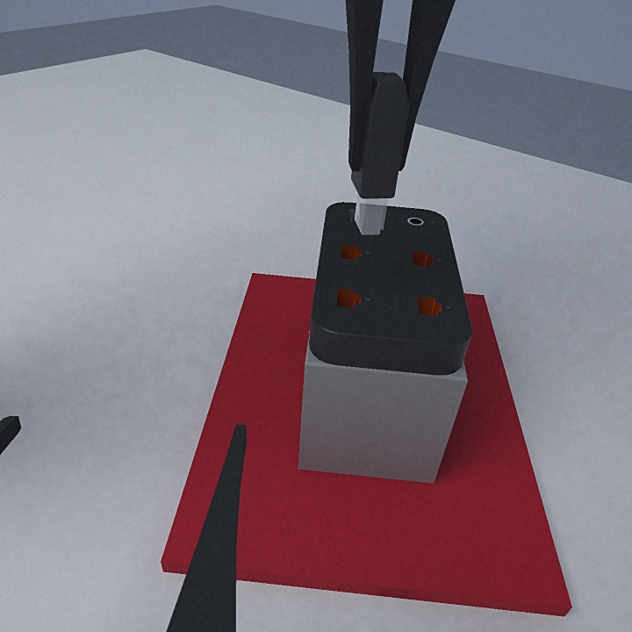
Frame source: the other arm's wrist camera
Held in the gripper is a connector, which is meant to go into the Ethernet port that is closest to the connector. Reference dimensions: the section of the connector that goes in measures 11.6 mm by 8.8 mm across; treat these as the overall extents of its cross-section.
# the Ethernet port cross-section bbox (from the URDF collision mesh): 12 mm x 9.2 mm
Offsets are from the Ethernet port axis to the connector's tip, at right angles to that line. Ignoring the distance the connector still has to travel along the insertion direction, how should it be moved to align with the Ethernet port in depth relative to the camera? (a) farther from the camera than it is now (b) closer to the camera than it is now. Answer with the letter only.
b
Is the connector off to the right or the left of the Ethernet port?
It's off to the right.
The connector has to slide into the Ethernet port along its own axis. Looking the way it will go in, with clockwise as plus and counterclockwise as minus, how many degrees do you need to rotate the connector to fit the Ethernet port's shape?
+14°
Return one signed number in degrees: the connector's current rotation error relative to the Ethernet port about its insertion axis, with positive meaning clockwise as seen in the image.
-14
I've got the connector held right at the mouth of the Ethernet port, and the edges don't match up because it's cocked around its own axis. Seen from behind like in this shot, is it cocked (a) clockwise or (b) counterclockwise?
b
